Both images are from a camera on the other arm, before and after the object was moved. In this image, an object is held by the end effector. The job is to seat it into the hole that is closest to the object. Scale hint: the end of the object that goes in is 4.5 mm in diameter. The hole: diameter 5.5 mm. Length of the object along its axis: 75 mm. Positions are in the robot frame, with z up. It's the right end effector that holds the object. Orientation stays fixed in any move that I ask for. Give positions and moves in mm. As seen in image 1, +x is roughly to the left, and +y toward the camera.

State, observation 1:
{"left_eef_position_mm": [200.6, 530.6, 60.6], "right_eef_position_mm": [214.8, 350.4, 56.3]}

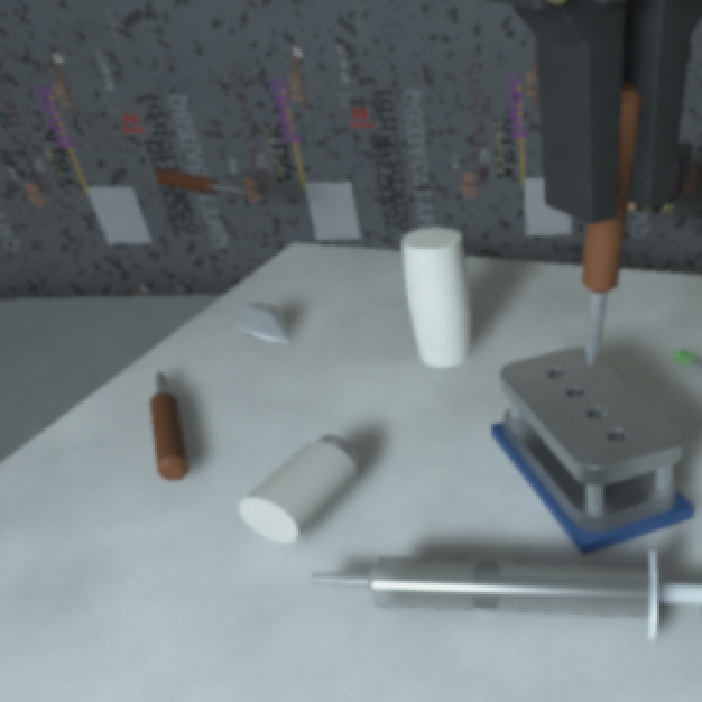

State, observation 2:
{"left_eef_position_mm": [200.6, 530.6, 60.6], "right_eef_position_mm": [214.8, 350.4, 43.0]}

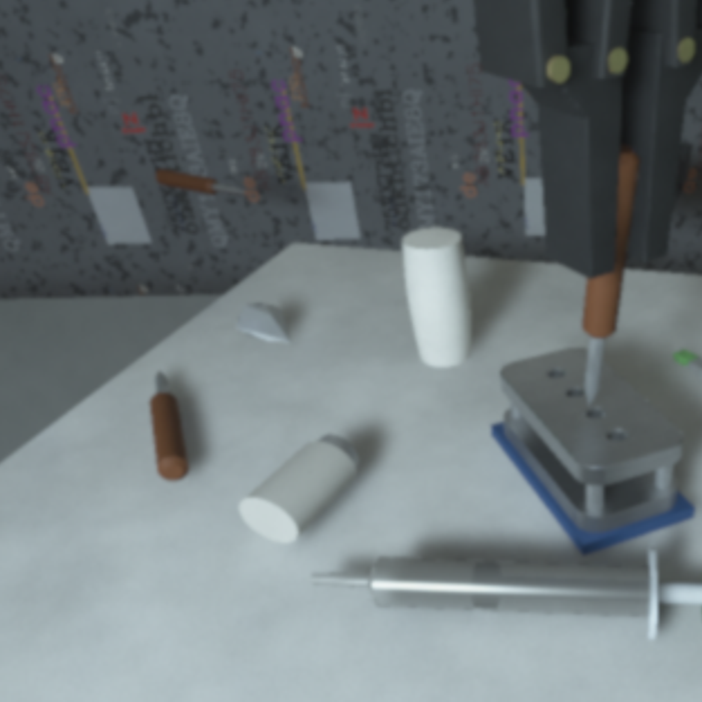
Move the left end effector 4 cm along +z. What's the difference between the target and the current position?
[0.0, 0.0, 40.0]
